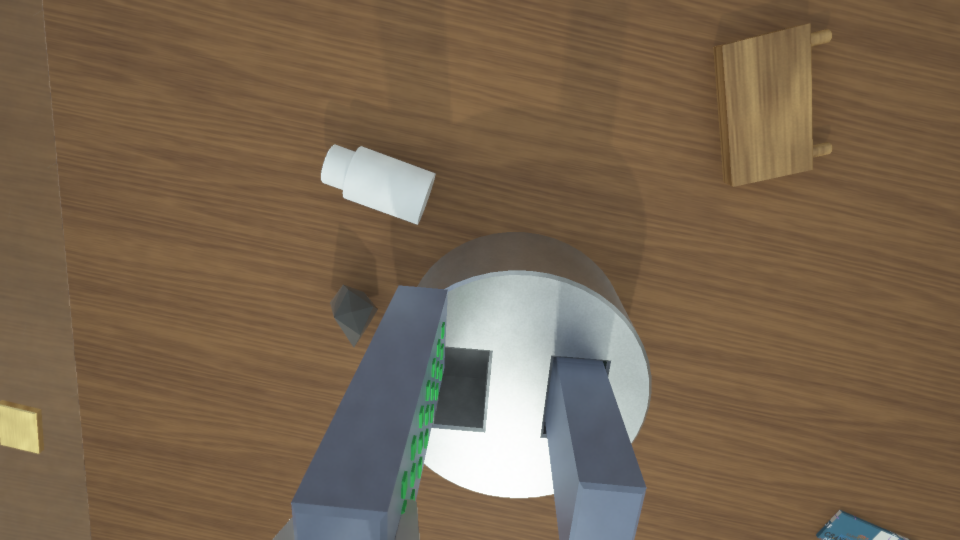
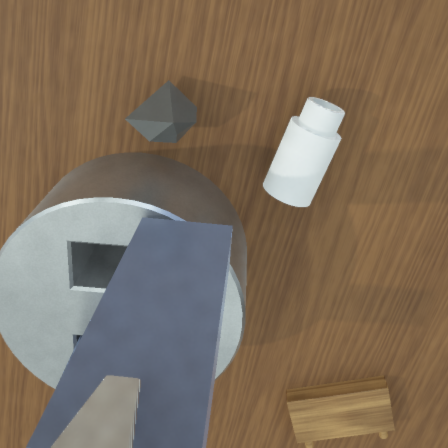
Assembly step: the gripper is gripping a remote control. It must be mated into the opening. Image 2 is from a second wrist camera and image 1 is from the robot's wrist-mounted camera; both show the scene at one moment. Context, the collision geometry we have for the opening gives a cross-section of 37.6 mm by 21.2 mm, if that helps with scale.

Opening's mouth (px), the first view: [460, 390]
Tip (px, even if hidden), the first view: [422, 326]
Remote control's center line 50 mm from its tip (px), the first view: [396, 405]
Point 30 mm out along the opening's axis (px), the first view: [453, 438]
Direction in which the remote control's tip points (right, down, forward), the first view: [0.07, -0.38, 0.92]
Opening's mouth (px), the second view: [116, 269]
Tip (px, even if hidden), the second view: [186, 241]
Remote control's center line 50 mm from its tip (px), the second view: [163, 321]
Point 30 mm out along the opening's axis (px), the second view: [96, 316]
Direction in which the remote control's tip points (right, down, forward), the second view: [0.07, -0.38, 0.92]
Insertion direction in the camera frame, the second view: [0.04, -0.39, 0.92]
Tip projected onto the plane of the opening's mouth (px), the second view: [187, 240]
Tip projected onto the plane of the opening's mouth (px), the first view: [422, 326]
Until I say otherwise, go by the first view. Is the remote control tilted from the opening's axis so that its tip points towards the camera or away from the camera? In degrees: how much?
Towards, 2°
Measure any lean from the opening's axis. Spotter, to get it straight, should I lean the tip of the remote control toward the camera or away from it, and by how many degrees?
Away from the camera, 2°
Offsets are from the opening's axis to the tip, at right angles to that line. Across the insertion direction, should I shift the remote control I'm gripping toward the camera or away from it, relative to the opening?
I should shift it away from the camera.
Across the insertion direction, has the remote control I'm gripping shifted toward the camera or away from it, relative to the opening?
It has shifted toward the camera.
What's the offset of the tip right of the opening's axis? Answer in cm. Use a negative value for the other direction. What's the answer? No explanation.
-2.03
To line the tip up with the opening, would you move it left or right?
Right
